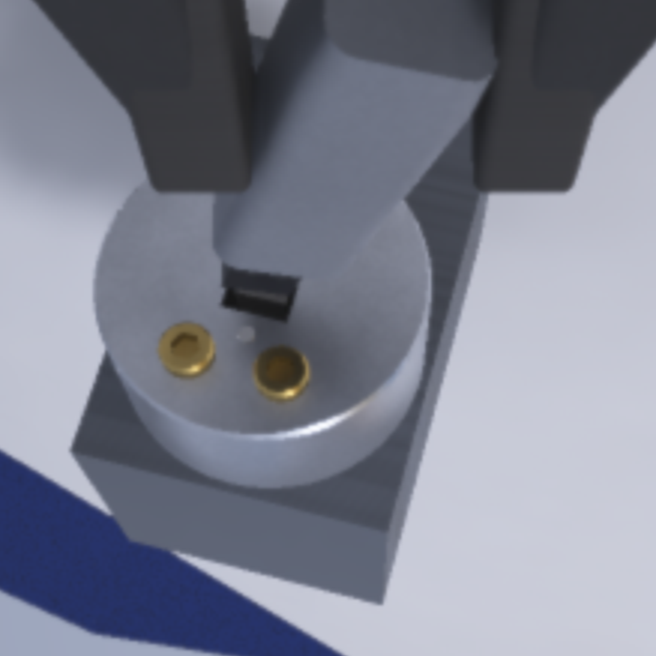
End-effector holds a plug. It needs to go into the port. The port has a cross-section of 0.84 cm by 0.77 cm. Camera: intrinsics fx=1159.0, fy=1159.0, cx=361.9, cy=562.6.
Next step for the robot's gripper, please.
Tilt the plug's rear end 16° left and 11° farther from the camera, pivoting on its tip. Roll it 15° clockwise, as seen from its rear end. Move the plug 1 mm farther from the camera. Then push it straight in.
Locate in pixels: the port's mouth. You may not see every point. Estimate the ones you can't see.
(262, 286)
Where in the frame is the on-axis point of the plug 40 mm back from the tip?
(363, 81)
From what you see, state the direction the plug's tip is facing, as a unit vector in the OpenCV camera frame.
[-0.31, 0.13, 0.94]
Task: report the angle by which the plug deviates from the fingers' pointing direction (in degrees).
20°
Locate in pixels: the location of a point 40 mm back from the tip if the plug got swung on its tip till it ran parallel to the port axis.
(212, 8)
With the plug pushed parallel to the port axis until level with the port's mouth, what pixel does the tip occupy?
(261, 291)
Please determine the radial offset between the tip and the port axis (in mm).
1 mm
